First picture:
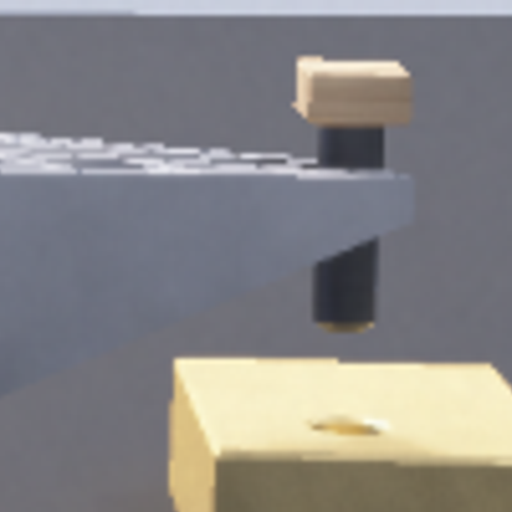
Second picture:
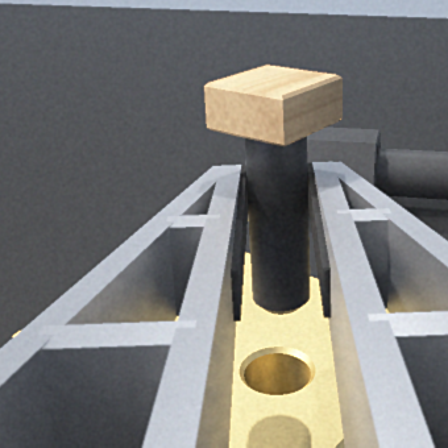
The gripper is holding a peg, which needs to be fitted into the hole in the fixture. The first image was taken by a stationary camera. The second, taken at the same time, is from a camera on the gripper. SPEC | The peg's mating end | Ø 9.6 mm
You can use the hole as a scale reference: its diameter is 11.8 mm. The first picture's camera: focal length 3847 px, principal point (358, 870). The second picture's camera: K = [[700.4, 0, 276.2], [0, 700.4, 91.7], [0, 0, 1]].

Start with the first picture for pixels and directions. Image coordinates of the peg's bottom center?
(343, 329)
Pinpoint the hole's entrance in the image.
(348, 425)
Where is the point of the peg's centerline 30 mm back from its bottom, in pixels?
(352, 124)
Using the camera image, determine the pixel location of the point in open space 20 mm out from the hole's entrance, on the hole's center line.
(355, 292)
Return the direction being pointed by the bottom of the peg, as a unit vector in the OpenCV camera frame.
[-0.04, 0.95, 0.31]
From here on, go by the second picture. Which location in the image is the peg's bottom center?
(281, 303)
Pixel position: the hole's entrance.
(277, 369)
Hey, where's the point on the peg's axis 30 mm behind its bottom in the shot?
(275, 130)
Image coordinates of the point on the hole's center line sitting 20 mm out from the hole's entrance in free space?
(275, 266)
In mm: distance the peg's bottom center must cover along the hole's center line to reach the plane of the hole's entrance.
15 mm
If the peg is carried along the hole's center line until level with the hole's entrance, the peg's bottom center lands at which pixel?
(283, 381)
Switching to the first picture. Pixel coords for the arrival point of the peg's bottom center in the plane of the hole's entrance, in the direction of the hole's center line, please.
(337, 429)
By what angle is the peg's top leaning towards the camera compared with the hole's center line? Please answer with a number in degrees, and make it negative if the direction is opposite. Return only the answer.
-1
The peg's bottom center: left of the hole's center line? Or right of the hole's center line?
left
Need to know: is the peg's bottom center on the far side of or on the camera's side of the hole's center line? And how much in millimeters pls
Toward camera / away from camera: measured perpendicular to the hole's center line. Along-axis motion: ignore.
camera's side, 3 mm
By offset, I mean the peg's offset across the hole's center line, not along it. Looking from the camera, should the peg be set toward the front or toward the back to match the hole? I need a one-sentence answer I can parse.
It should be set toward the back.
